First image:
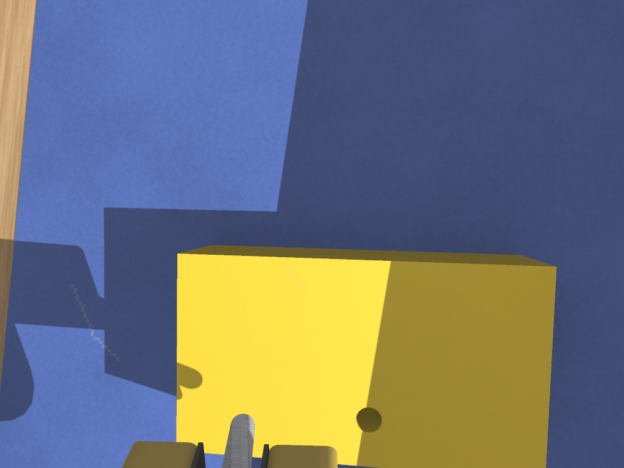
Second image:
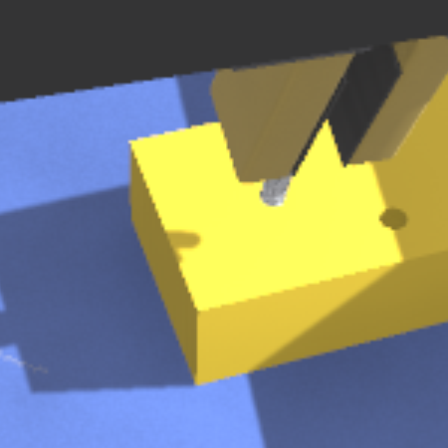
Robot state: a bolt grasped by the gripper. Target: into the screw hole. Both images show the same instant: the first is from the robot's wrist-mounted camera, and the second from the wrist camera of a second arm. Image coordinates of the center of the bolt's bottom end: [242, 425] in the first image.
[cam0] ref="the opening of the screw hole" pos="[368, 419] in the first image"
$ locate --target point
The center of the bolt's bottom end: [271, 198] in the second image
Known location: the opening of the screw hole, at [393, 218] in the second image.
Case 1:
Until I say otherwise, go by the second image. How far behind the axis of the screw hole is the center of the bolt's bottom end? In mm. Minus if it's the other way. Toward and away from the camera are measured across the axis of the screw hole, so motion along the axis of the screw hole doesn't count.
-6.8
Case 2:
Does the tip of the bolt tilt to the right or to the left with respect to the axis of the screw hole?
left
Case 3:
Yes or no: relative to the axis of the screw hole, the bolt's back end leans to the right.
yes
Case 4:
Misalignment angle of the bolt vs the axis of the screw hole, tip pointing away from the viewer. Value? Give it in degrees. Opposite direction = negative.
-4.6
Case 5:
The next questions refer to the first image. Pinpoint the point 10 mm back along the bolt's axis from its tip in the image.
[238, 457]
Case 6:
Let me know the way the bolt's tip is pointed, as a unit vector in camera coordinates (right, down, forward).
[-0.08, -0.07, 0.99]
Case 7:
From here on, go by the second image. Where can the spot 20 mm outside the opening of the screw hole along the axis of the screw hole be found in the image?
[405, 132]
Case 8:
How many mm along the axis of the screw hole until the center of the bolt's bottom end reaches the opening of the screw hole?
9.5 mm
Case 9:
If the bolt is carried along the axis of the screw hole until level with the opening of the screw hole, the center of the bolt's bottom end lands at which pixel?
[269, 238]
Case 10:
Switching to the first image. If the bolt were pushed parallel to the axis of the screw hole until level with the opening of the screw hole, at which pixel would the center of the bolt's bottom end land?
[256, 401]
